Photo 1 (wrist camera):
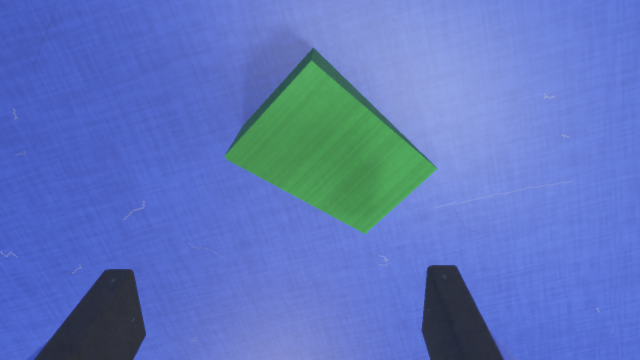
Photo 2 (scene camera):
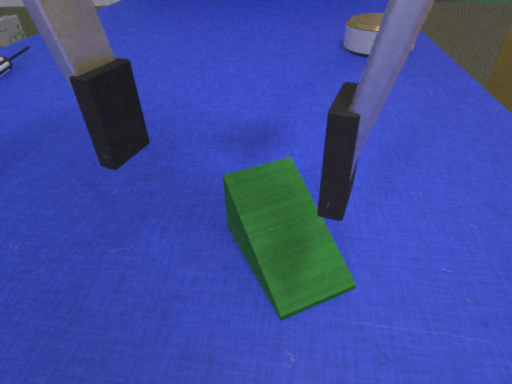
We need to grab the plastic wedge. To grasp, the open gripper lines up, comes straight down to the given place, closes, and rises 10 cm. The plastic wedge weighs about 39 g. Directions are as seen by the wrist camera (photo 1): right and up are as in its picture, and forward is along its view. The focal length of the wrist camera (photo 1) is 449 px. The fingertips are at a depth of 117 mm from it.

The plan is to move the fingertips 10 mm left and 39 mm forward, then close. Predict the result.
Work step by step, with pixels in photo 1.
Open fingertips: (155, 271) and (367, 269)
Their height above the table: 23 mm
Way in: clear.
Between the pads: nothing. They close 15 mm short of it.
Answer: The fingers miss it, and close on air.

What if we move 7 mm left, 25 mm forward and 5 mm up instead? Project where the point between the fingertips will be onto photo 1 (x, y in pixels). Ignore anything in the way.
(265, 264)

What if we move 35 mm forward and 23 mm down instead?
(290, 341)

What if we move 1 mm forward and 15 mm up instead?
(282, 242)

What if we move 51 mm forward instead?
(293, 264)

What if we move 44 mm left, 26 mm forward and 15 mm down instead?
(150, 326)

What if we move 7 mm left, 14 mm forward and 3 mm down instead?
(260, 298)

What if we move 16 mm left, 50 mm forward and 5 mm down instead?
(249, 277)

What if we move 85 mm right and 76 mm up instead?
(608, 11)
